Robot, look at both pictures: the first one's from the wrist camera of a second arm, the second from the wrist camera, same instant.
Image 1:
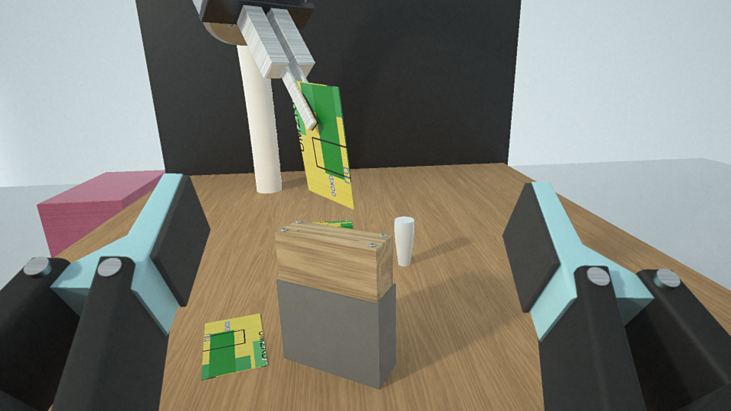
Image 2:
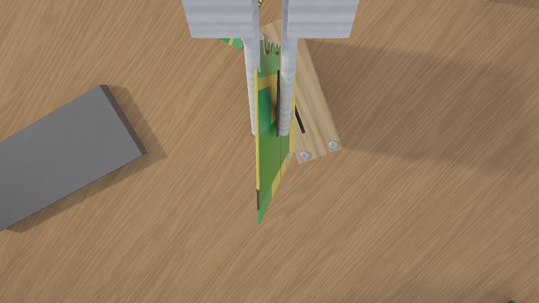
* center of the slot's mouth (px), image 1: x=326, y=235
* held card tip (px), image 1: x=330, y=199
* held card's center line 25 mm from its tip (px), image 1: x=325, y=168
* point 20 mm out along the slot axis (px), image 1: x=325, y=211
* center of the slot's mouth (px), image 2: x=288, y=92
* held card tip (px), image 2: x=294, y=102
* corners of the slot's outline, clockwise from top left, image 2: x=271, y=50, x=274, y=48, x=305, y=132, x=302, y=133
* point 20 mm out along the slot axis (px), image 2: x=290, y=93
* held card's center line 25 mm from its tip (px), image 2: x=287, y=108
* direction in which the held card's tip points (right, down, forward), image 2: [0.19, -0.28, 0.94]
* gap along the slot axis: 29.9 mm
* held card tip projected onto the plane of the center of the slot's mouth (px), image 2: x=292, y=99
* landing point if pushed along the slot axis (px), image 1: x=332, y=236
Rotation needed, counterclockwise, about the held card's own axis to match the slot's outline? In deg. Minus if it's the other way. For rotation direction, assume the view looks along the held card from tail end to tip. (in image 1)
21
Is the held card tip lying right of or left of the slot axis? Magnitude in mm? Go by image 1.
4.3 mm right
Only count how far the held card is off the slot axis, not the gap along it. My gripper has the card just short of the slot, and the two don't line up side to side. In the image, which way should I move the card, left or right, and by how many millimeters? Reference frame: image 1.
Left, 4.3 mm
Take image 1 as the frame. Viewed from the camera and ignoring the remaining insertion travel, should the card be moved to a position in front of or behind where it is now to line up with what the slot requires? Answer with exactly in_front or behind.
behind
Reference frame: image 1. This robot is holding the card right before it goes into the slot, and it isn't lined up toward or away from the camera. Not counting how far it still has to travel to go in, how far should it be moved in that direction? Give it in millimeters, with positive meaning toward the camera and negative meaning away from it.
-2.3 mm
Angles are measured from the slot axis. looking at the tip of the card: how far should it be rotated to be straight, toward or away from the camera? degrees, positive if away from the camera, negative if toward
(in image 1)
-9°
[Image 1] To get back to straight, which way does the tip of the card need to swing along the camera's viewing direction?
Toward the camera
